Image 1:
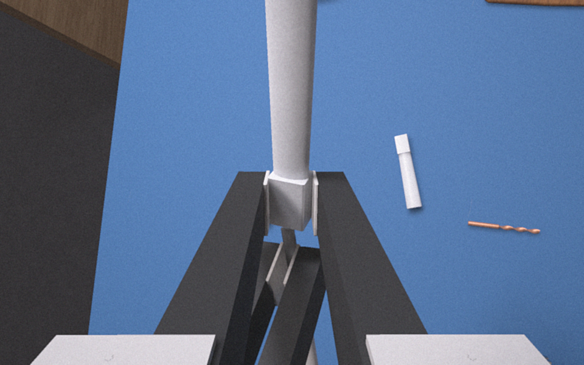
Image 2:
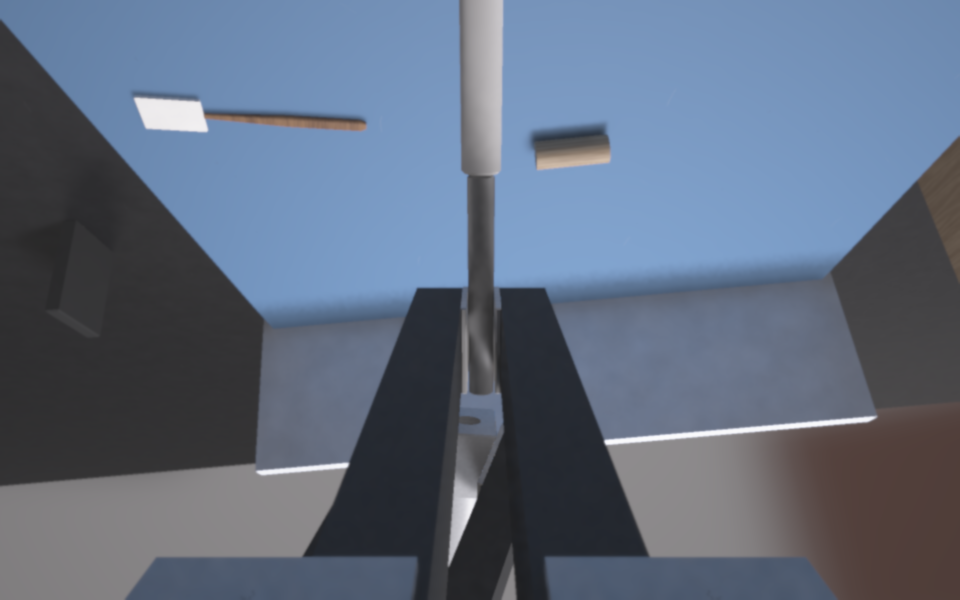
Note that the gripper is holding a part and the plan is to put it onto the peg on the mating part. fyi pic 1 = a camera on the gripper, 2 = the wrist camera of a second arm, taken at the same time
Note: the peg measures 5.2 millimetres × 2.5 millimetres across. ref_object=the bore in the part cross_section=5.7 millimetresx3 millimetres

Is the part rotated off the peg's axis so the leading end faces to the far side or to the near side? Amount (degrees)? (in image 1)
1° to the near side

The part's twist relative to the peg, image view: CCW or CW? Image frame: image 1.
CW

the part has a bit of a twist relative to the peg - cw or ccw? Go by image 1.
cw

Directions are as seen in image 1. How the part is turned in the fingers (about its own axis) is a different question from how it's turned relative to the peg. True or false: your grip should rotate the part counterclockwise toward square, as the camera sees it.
True

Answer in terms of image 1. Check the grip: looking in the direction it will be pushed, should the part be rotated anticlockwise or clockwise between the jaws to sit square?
It should be rotated anticlockwise between the jaws.

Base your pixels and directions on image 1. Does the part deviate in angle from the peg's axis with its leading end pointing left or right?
Left

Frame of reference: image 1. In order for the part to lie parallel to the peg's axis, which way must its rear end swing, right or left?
Left

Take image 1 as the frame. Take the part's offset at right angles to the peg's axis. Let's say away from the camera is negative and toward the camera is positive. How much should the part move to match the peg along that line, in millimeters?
-3 mm
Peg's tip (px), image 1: (287, 227)
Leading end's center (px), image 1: (290, 220)
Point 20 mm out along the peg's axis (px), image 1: (279, 180)
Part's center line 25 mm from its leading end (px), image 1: (290, 154)
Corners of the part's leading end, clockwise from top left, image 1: (279, 209), (312, 216), (303, 232), (268, 224)
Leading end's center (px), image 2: (468, 420)
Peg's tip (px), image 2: (481, 393)
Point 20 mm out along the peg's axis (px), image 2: (481, 468)
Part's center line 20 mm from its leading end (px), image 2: (459, 489)
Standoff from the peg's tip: 5 mm
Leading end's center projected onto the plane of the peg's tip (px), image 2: (467, 399)
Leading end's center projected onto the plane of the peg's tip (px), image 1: (292, 232)
